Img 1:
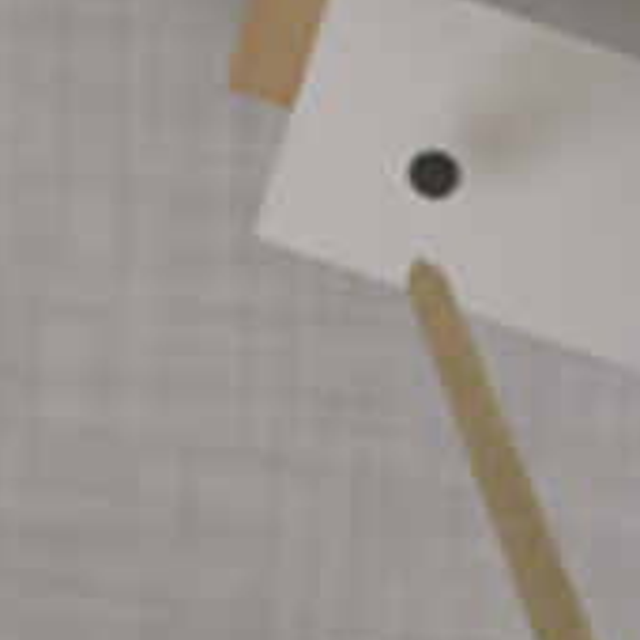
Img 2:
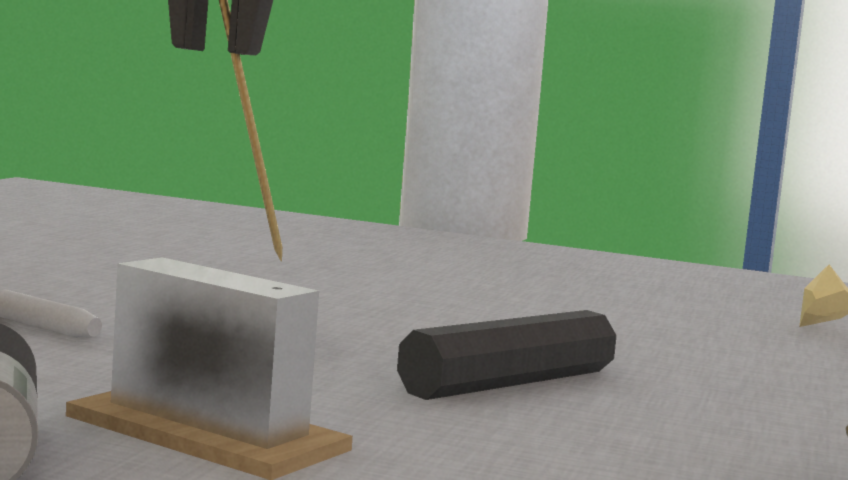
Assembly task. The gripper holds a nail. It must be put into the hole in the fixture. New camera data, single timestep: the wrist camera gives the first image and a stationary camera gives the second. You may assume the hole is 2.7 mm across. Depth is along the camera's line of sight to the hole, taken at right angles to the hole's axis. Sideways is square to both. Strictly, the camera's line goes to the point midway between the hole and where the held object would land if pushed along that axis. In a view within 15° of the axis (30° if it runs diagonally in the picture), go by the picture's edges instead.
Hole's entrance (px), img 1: (433, 174)
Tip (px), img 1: (417, 260)
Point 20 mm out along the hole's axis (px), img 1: (365, 340)
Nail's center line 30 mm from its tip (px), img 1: (530, 551)
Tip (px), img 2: (281, 261)
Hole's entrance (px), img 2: (277, 288)
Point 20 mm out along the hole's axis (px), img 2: (282, 204)
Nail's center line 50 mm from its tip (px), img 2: (234, 53)
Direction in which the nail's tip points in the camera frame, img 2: [0.21, 0.97, 0.09]
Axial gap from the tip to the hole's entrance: 6.2 mm
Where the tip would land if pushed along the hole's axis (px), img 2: (279, 286)
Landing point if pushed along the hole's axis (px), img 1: (436, 212)

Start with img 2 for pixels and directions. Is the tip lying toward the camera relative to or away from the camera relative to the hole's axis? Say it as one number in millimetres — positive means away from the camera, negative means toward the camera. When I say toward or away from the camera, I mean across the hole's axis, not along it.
2.0

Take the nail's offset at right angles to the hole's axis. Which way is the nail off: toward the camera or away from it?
Away from the camera, 2.0 mm.

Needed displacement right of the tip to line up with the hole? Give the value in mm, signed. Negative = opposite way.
-0.6

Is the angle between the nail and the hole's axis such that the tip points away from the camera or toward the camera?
Toward

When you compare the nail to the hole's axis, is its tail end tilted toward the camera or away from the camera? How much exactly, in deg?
Away, 5°

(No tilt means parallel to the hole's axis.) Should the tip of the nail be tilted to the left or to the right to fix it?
The tip should be tilted to the left.
